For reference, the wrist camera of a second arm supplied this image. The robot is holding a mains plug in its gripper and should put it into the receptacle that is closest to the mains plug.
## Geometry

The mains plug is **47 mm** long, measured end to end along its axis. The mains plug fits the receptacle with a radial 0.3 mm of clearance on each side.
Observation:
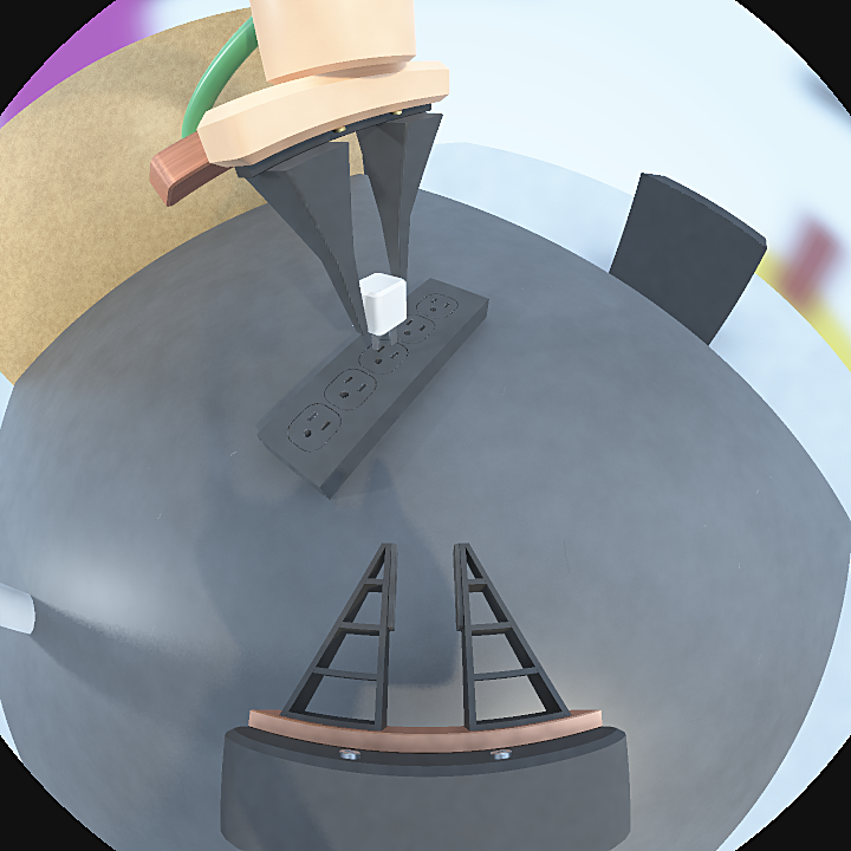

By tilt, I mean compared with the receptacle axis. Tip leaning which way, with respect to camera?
Toward the camera.
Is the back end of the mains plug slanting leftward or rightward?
It slants rightward.
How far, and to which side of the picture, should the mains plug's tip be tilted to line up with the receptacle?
3° to the right
